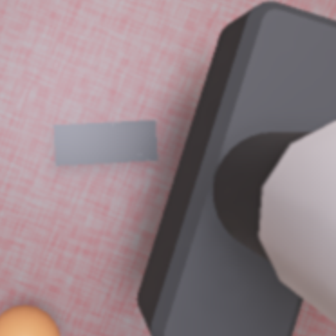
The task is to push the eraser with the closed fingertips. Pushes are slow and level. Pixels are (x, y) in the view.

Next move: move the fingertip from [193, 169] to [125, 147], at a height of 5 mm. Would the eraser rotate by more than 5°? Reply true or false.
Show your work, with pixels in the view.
In the view, it goes mostly left.
The center of mass is at [104, 142].
The push's line passes through the center of mass.
Pushing left, through the center of mass, slides it with almost no turn.
Answer: false
